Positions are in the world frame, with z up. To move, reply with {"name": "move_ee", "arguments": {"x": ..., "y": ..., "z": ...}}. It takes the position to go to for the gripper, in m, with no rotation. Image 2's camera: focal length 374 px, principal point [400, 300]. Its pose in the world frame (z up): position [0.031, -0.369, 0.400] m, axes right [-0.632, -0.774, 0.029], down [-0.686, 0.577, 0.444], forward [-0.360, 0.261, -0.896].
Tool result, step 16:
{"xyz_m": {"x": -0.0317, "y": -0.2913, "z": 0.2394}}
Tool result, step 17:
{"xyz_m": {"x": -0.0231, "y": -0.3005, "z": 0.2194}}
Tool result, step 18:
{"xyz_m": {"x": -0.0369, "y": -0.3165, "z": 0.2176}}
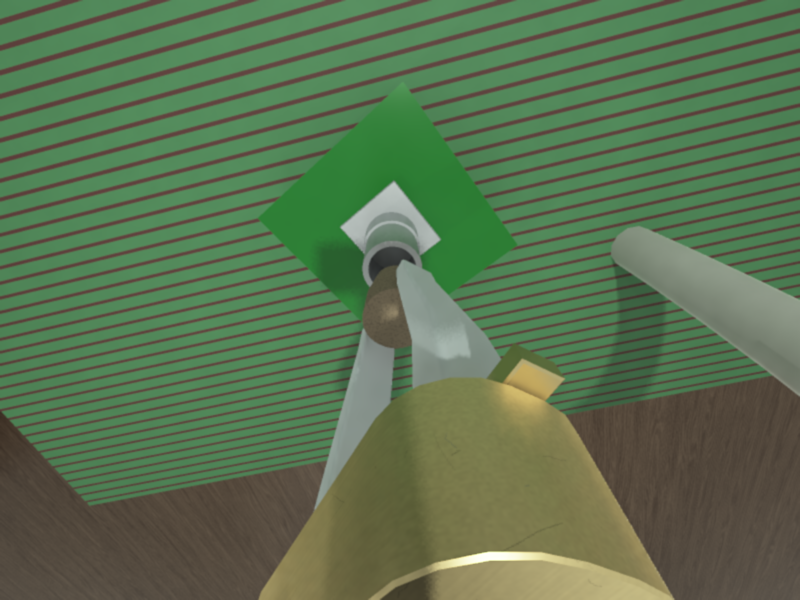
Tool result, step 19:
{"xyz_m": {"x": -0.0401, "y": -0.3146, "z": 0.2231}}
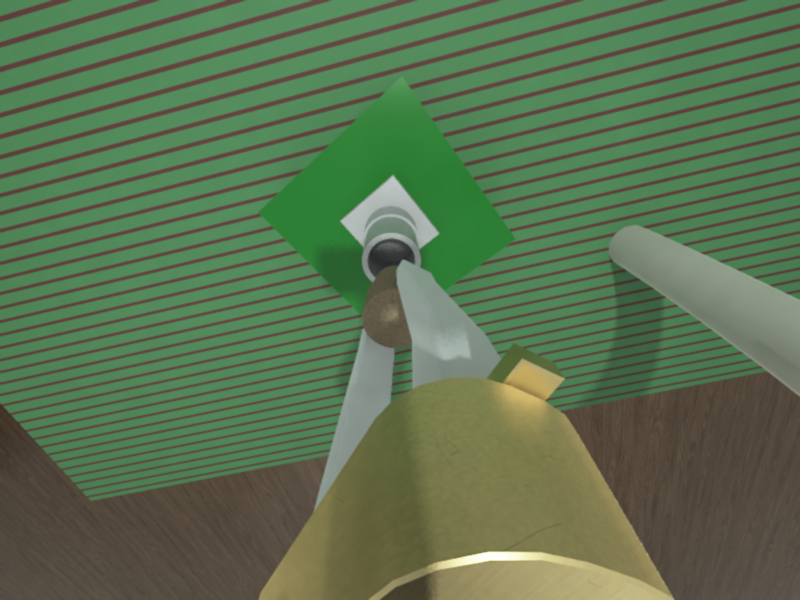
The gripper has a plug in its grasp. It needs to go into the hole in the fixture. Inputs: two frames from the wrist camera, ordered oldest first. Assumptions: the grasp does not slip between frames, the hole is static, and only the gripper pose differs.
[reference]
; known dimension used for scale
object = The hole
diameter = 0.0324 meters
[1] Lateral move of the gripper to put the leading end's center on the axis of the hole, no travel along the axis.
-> {"name": "move_ee", "arguments": {"x": -0.0383, "y": -0.3137, "z": 0.2231}}
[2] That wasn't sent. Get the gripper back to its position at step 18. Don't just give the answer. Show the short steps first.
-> Now at {"x": -0.0401, "y": -0.3146, "z": 0.2231}
Move by {"x": 0.0032, "y": -0.0019, "z": -0.0055}
x: -0.0401 + 0.0032 = -0.0369
y: -0.3146 - 0.0019 = -0.3165
z: 0.2231 - 0.0055 = 0.2176
Answer: {"name": "move_ee", "arguments": {"x": -0.0369, "y": -0.3165, "z": 0.2176}}
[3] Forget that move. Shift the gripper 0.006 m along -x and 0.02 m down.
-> {"name": "move_ee", "arguments": {"x": -0.0461, "y": -0.3146, "z": 0.2031}}
